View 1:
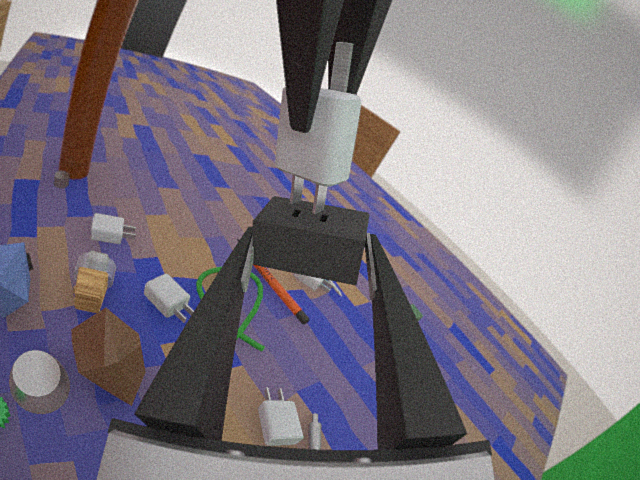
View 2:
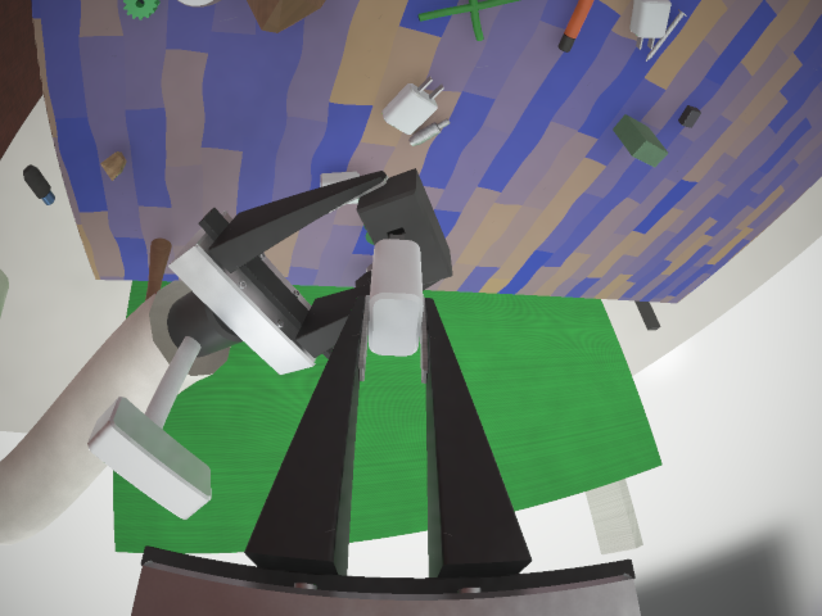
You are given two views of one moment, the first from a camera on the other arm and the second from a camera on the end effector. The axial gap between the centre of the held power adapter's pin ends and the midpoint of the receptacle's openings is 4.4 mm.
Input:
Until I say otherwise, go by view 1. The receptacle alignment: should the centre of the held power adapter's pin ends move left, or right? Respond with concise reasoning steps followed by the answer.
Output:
Tip at (306, 207), receptacle at (309, 215)
Gap along the axis ≈ 4.4 mm
Pushed straight in, it lands at (305, 216)
Its miss has a component of 4.2 px left
Scale that way ≈ 2.26 px/mm
Offset = 4.2 / 2.26 = 1.9 mm
Final answer: right

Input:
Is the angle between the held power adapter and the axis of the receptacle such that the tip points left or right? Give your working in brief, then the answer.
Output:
Tip at (306, 207)
50 mm back along its center line: (321, 91)
If it were straight, that would be at (318, 91)
The difference has a component of 3.6 px right
At about 2.58 px/mm, that's 3.6 / 2.58 = 1.4 mm
Its back end leans asin(1.4 / 50) = 2° that way, so its tip points left
Final answer: left

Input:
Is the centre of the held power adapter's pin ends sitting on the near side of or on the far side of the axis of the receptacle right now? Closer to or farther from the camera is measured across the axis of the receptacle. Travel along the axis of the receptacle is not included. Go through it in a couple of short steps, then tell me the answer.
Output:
View 1: tip at (306, 207), receptacle at (309, 215)
View 2: tip at (396, 247), receptacle at (401, 244)
Let g be the gap along the axis, d the offset away from view 1's camera, and s the offset to the right in view 1
s ≈ -1.9 mm
In view 1 it looks 3.4 mm out along the axis: 0.9 g + 0.44 d = 3.4
In view 2 it looks -2.1 mm across the axis (right is positive): 0.82 d + 0.57 s = -2.1
Solving: g = 4.4 mm, d = -1.2 mm
Final answer: near side

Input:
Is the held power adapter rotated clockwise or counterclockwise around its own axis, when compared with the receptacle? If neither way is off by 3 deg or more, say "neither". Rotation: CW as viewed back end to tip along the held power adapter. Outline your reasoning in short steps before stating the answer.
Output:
Across its tip, its midline runs from (294, 201) to (319, 212)
Matched to the receptacle, that would run from (290, 204) to (322, 210)
So it's rolled about 26° clockwise
Final answer: clockwise

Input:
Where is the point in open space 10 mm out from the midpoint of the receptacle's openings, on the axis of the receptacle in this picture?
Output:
(312, 194)

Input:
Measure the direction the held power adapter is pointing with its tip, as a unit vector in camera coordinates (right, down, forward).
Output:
[-0.13, 0.86, 0.49]

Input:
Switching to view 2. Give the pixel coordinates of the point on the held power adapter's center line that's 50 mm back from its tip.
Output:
(394, 327)

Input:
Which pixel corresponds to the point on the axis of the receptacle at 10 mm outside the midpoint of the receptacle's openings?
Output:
(400, 256)

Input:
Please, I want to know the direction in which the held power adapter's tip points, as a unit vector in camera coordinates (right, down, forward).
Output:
[-0.01, -0.67, 0.74]

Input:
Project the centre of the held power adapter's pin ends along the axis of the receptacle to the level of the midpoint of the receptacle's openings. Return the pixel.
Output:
(396, 242)
